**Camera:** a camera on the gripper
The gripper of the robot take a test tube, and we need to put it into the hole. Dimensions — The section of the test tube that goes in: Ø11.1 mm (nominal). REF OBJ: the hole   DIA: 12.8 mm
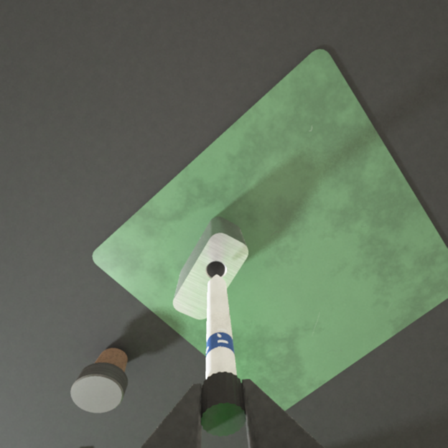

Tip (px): (216, 276)
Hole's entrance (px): (216, 270)
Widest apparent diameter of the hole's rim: 19 px
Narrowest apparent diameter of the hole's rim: 17 px
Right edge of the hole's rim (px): (225, 269)
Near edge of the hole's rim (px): (215, 261)
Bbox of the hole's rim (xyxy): [206, 261, 225, 278]
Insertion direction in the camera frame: [-0.08, -0.27, 0.96]
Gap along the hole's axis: 7.3 mm
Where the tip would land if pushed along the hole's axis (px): (216, 271)
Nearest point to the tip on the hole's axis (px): (216, 275)
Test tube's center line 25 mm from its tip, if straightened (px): (217, 300)
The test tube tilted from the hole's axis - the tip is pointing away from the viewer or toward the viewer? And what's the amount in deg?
0 degrees
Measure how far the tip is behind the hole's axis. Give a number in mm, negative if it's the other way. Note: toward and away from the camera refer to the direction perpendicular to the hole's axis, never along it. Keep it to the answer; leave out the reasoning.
+0.7
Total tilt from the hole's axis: 0 degrees
